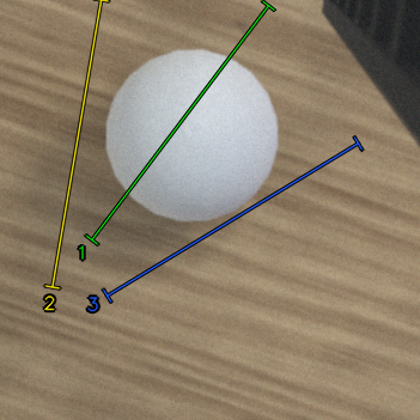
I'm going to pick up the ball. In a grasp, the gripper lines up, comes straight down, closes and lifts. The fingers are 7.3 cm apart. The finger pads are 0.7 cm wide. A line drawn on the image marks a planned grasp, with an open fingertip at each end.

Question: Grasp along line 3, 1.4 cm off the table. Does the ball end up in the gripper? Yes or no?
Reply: No
